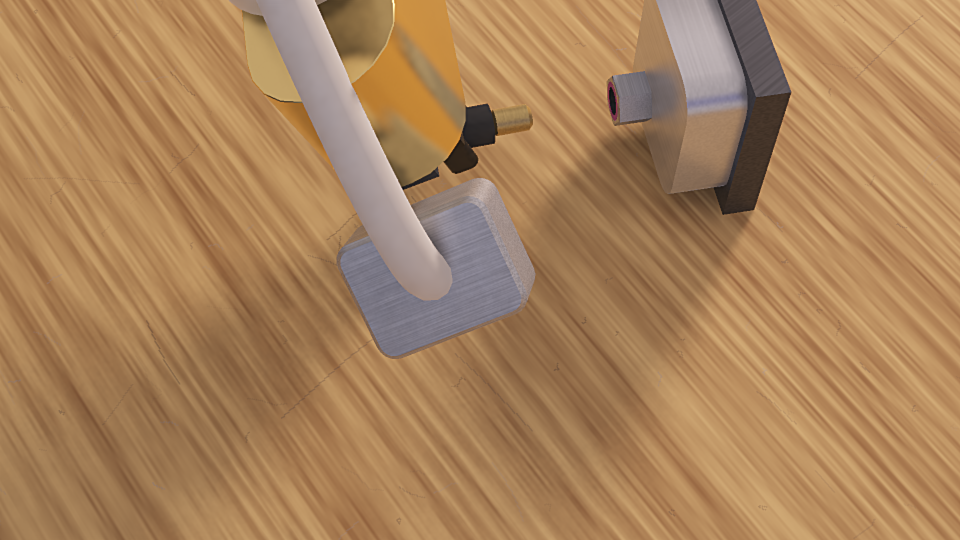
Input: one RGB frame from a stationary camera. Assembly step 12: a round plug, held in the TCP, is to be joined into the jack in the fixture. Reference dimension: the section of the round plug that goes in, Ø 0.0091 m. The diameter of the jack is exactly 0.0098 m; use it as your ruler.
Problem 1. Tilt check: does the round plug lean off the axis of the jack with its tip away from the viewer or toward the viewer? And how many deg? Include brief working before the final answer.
If it were straight, the round plug would be seen about 80° from end-on
It's seen about 79° from end-on
Its tail end leans 80 - 79 = 1° toward the viewer, so its tip points away from the viewer
Answer: 1 deg away
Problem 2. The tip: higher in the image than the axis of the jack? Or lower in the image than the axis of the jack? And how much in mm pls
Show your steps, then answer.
Tip at (530, 116), jack at (612, 101)
Gap along the axis ≈ 29.2 mm
Pushed straight in, it lands at (613, 104)
Its miss has a component of 3.6 px toward the bottom of the picture
Scale that way ≈ 2.93 px/mm
Offset = 3.6 / 2.93 = 1.2 mm
Answer: 1.2 mm lower
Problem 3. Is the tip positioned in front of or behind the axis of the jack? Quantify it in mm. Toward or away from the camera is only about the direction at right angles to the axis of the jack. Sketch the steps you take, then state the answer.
Tip at (530, 116), jack at (612, 101)
Gap along the axis ≈ 29.2 mm
Pushed straight in, it lands at (613, 104)
Its miss has a component of 0.7 px toward the viewer
Scale that way ≈ 0.65 px/mm
Offset = 0.7 / 0.65 = 1.1 mm
Answer: 1.1 mm in front
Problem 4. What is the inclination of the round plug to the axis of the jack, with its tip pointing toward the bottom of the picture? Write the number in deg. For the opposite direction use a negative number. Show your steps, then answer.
Tip at (530, 116)
20 mm back along its center line: (473, 126)
If it were straight, that would be at (472, 124)
The difference has a component of 2.2 px toward the bottom of the picture
At about 2.96 px/mm, that's 2.2 / 2.96 = 0.7 mm
Its tail end leans asin(0.7 / 20) = 2° that way, so its tip points toward the top of the picture
Answer: -2
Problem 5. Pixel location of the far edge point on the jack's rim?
(609, 101)
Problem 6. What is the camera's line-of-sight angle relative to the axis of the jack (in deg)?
77
